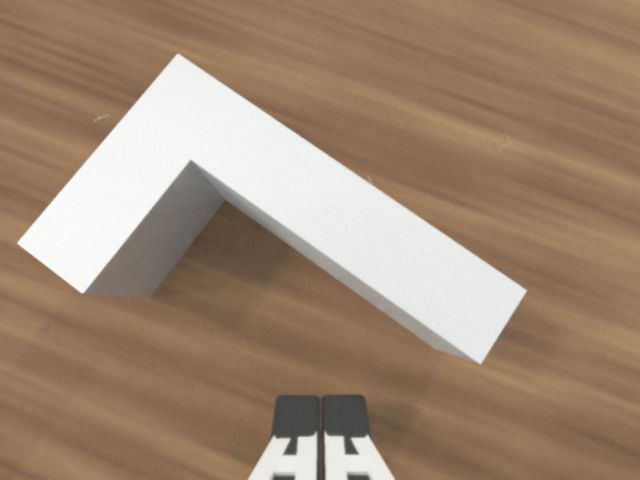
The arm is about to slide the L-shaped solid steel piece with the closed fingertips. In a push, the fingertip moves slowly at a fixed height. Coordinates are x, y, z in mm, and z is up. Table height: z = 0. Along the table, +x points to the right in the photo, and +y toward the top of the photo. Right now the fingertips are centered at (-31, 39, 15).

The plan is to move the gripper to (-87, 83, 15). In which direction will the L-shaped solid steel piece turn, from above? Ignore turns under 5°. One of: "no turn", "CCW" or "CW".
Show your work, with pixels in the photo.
The push goes from (320, 417) to (82, 219).
In the photo, it goes mostly left.
The center of mass is at (269, 216).
The push's line passes below the center of mass.
Pushing left, below the center of mass, turns it clockwise.
Answer: CW
